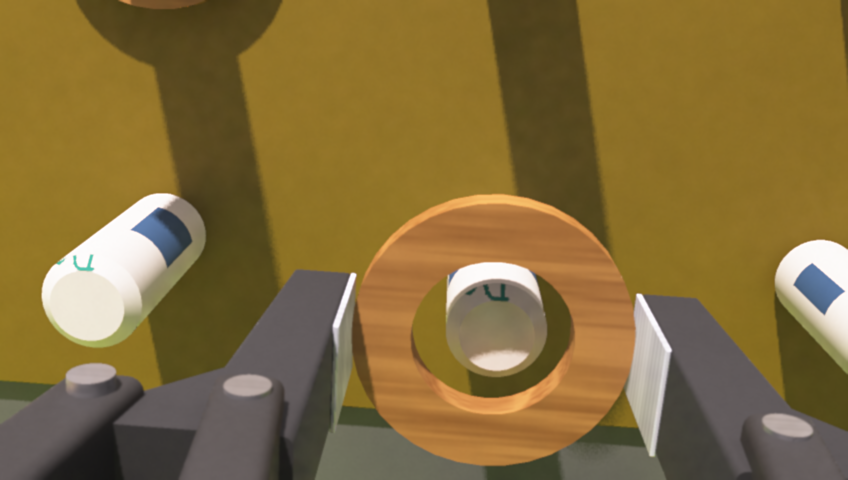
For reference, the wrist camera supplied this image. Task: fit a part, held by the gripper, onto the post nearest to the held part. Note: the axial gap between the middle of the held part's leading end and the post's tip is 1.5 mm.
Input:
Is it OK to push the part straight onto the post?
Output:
Yes. It's lined up and straight, so guide it straight on.
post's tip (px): [496, 335]
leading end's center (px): [491, 326]
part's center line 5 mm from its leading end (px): [492, 340]
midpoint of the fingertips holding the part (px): [491, 331]
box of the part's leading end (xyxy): [355, 194, 629, 447]
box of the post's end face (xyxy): [459, 300, 534, 370]
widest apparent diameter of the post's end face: 76 px
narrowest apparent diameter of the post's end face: 69 px
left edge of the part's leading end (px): [356, 337]
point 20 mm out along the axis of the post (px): [502, 397]
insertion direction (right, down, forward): [0.04, -0.29, 0.96]
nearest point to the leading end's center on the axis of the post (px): [497, 340]
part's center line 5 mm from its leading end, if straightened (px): [492, 340]
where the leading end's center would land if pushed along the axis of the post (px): [491, 322]
